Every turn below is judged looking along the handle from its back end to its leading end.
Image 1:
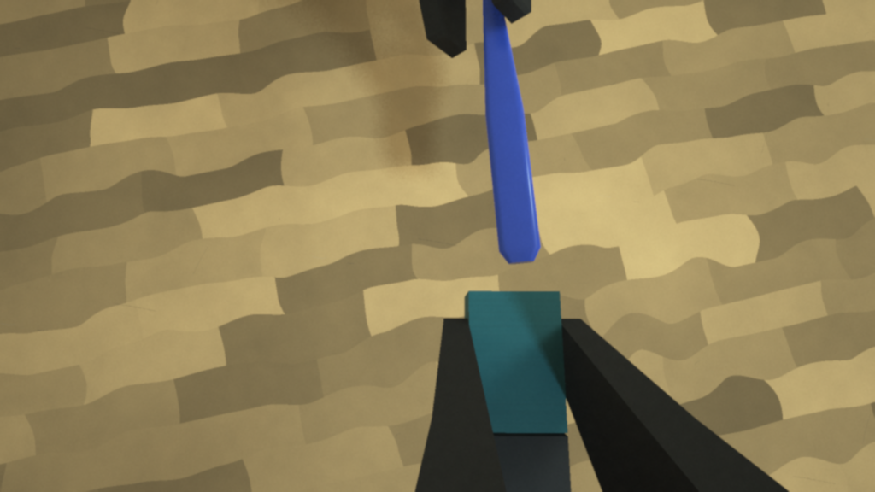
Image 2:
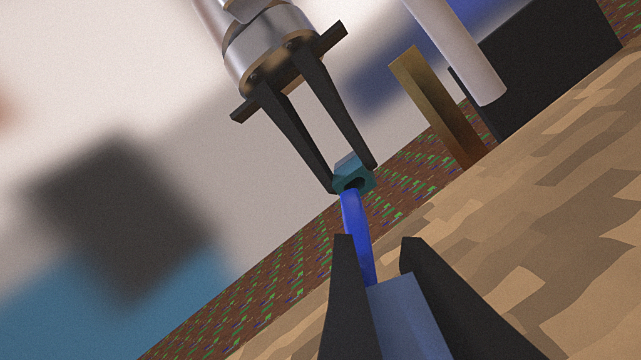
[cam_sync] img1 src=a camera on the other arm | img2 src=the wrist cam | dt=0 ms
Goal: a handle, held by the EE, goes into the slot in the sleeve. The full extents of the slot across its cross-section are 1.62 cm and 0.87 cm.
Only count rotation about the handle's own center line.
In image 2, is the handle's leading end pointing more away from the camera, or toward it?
away
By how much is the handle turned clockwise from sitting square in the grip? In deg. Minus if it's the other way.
-25
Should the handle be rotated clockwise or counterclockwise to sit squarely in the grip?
clockwise
